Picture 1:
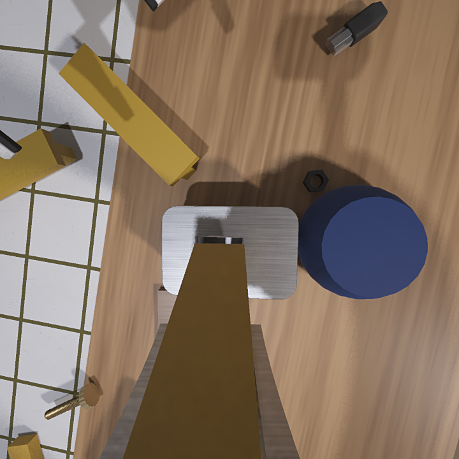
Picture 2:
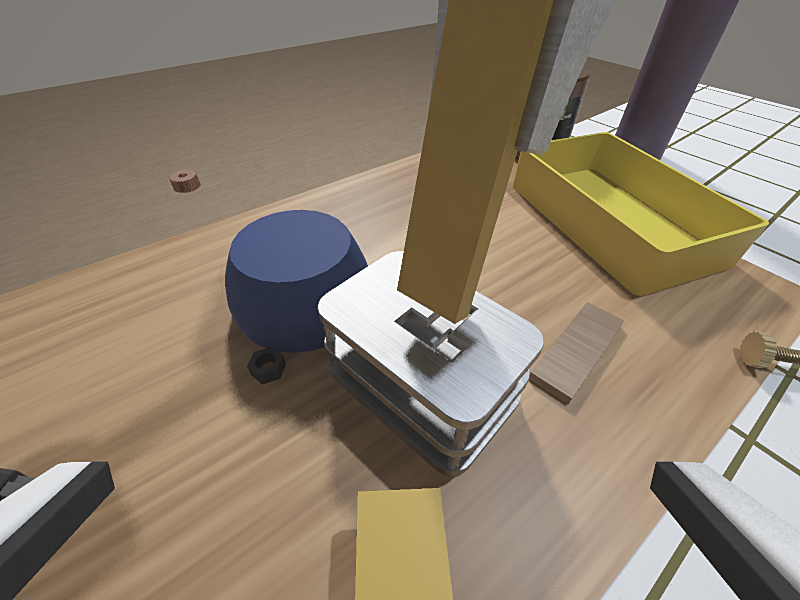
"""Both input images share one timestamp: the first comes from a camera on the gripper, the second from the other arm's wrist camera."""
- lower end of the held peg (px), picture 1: [219, 265]
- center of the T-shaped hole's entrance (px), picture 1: [219, 260]
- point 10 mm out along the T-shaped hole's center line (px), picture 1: [217, 263]
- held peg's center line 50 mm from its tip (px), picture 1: [213, 320]
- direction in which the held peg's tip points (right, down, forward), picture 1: [0.03, -0.34, 0.94]
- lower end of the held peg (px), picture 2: [445, 295]
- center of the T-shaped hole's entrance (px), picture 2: [445, 320]
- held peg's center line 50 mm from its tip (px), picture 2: [476, 174]
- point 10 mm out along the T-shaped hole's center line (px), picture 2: [447, 304]
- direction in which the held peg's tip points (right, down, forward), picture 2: [-0.16, 0.85, 0.51]
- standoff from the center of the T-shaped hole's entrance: 13.4 mm
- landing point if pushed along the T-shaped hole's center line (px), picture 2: [442, 317]
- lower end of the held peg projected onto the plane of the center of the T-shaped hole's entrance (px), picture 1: [222, 261]
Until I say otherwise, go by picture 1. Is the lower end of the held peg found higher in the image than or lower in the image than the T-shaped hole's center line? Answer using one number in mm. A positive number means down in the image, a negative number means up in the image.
+0.7
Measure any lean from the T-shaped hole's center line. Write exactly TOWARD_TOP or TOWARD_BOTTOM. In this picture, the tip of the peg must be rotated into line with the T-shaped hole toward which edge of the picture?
TOWARD_BOTTOM
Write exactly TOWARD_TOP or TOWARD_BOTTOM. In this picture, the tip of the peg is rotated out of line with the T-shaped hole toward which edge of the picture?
TOWARD_TOP
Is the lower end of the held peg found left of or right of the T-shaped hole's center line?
right
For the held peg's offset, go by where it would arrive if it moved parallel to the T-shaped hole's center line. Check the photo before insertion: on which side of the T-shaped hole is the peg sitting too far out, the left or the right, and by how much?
The right, 1.9 mm
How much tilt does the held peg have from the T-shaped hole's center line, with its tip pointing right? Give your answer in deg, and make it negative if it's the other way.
-3
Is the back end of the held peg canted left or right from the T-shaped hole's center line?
right
